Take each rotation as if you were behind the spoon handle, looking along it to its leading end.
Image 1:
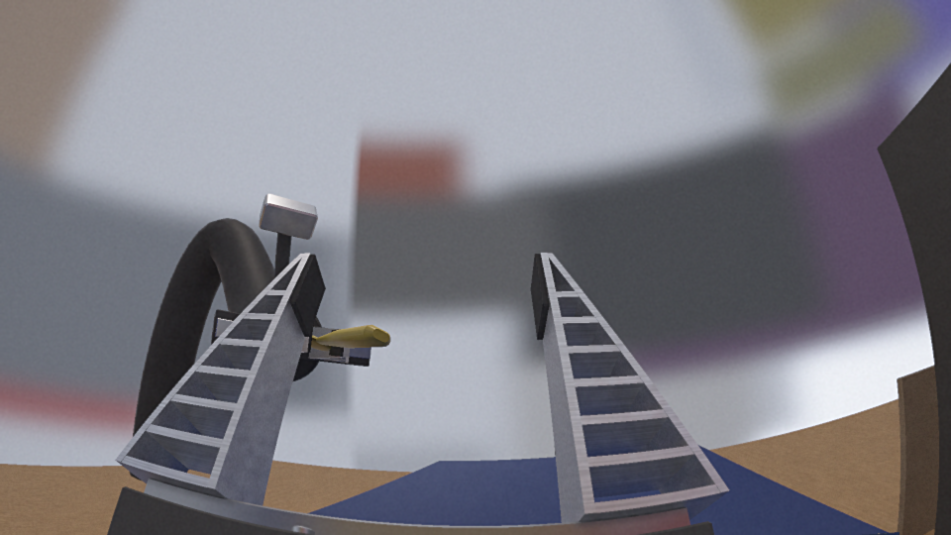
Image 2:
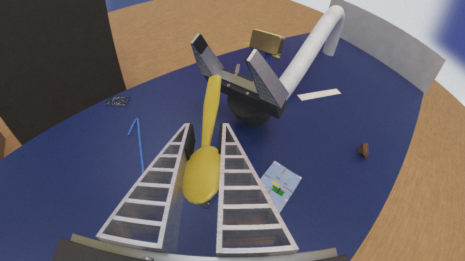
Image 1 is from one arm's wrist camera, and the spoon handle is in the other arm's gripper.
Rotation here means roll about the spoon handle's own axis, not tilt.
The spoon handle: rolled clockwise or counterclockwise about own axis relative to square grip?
Counterclockwise

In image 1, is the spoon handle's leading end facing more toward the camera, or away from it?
Toward
